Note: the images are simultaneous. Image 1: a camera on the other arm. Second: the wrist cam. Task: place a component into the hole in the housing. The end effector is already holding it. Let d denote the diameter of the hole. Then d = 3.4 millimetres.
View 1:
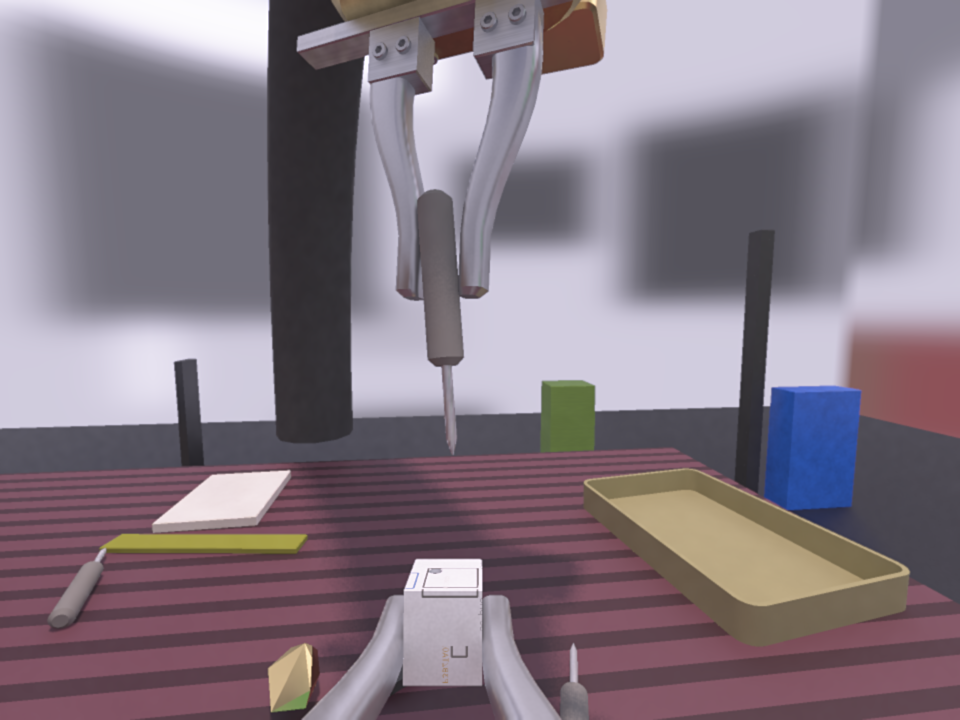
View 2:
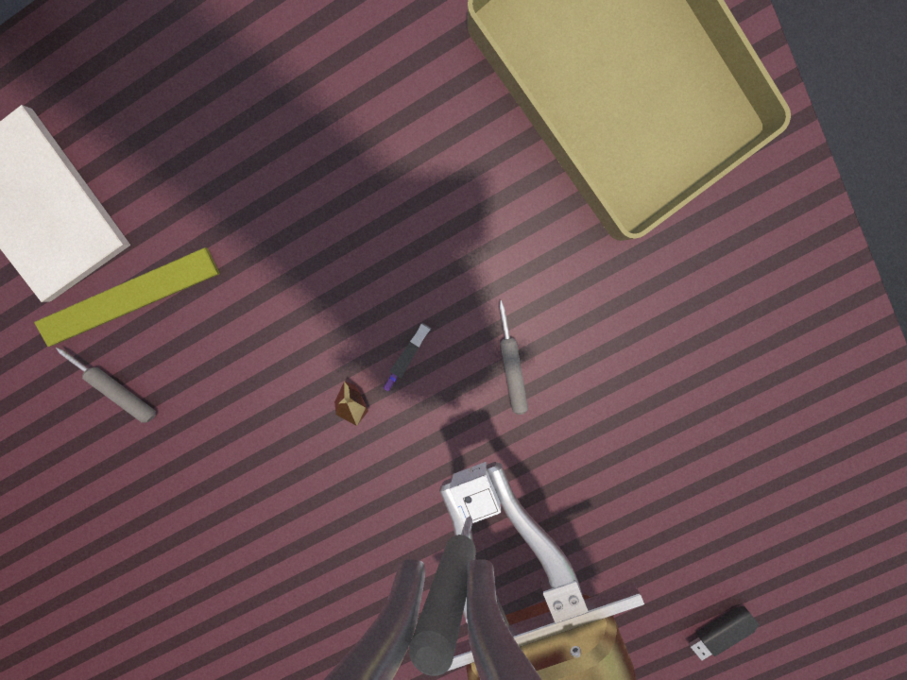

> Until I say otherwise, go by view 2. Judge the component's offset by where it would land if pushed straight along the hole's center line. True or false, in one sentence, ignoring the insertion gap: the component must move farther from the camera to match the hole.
True, it must move farther from the camera.
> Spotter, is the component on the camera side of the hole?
Yes
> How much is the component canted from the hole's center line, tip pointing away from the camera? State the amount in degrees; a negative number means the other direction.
-0.8
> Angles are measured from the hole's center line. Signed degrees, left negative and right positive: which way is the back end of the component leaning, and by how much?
-4.6°
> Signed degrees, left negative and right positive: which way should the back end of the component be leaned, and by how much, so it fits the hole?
+4.6°
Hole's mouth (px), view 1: [435, 570]
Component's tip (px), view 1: [452, 454]
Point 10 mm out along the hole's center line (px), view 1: [435, 530]
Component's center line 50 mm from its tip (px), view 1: [440, 274]
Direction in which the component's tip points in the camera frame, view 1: [0.08, 0.99, -0.09]
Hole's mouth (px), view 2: [468, 500]
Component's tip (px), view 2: [470, 515]
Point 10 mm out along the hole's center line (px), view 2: [467, 508]
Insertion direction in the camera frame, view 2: [0.08, -0.01, 1.00]
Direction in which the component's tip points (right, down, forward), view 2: [0.16, -0.01, 0.99]
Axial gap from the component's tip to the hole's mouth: 28.8 mm
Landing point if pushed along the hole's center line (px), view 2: [473, 489]
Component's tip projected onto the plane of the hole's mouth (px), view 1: [452, 564]
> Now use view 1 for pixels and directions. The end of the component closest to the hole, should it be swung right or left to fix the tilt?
It should be swung left.
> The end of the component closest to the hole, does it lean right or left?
It leans right.
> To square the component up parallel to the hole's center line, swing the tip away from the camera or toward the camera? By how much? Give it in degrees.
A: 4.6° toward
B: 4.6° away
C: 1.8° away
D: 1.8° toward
C
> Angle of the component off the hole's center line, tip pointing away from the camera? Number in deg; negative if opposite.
-1.8
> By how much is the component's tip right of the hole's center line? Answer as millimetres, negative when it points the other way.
4.3
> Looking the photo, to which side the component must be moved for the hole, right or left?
Left
